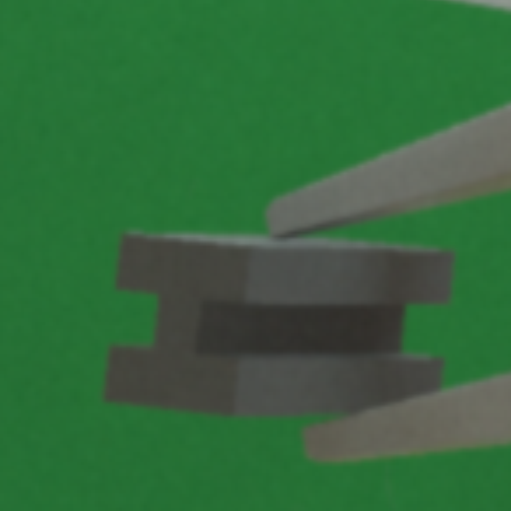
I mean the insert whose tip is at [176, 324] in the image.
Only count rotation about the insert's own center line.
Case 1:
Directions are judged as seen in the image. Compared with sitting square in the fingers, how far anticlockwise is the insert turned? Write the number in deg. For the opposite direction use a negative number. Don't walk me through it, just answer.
-19

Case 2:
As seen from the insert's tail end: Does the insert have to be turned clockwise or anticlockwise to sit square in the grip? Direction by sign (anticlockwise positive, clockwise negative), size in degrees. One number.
-19

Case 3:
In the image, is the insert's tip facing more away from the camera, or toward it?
Toward
